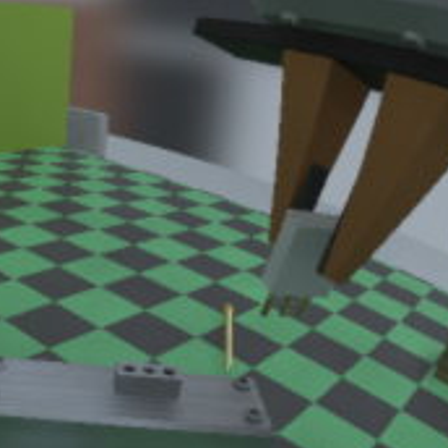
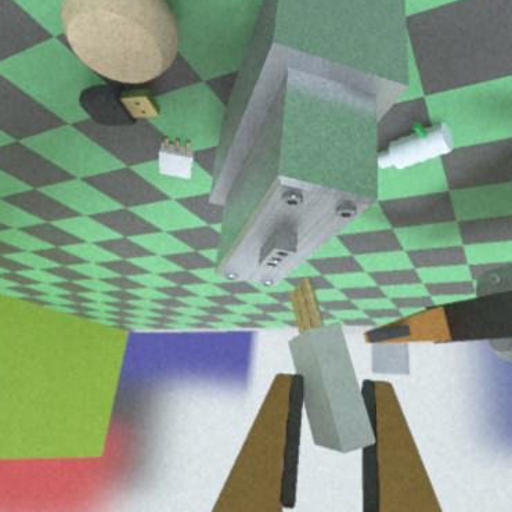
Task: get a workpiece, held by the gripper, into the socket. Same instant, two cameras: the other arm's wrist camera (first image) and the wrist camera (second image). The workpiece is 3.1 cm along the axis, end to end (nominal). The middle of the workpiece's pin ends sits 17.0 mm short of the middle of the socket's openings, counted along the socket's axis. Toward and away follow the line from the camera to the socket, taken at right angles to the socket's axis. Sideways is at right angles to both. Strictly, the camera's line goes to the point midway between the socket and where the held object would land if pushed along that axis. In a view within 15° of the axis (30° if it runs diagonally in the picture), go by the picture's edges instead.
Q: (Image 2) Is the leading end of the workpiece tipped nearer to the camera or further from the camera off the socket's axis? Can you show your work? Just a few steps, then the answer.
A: If it were straight, the workpiece would be seen about 73° from end-on
It's seen about 80° from end-on
Its tail end leans 80 - 73 = 7° further from the camera, so its leading end points nearer to the camera
Answer: Nearer
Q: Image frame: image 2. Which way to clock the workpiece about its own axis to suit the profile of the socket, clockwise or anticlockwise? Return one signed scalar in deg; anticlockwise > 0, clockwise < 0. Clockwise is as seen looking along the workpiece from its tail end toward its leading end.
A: -6
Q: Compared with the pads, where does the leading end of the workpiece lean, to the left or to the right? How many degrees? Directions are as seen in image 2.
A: Left, 18 degrees
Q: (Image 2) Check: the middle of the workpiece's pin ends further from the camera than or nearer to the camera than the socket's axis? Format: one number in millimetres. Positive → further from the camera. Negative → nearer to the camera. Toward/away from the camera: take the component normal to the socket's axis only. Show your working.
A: Image 2: leading end at [299, 285], socket at [276, 260]
Image 1: leading end at [281, 314], socket at [149, 369]
Let g be the gap along the axis, d the offset away from image 2's camera, and s the offset to the right in image 2
s ≈ 5.9 mm
In image 2 it looks 4.8 mm out along the axis: 0.94 g + 0.35 d - 0.01 s = 4.8
In image 1 it looks 31.1 mm across the axis (right is positive): -0.88 d + 0.48 s = 31.1
Solving: g = 17.1 mm, d = -32.1 mm
Answer: -32.1
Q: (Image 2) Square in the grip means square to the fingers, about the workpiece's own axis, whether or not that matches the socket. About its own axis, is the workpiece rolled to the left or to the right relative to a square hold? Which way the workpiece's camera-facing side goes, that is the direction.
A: Right
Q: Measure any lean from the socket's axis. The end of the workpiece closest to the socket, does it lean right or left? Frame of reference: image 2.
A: It leans left.
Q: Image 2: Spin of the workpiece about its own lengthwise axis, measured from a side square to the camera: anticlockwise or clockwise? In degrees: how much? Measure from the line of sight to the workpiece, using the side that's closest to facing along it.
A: Clockwise, 19 degrees
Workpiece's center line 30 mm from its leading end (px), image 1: [324, 222]
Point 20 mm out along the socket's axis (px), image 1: [162, 298]
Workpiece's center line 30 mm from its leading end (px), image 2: [341, 441]
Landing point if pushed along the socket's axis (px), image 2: [303, 211]
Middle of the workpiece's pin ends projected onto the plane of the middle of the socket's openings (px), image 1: [265, 371]
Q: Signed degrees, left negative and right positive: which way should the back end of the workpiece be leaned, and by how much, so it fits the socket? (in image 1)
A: -6°
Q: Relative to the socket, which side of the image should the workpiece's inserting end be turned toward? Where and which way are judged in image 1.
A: Right
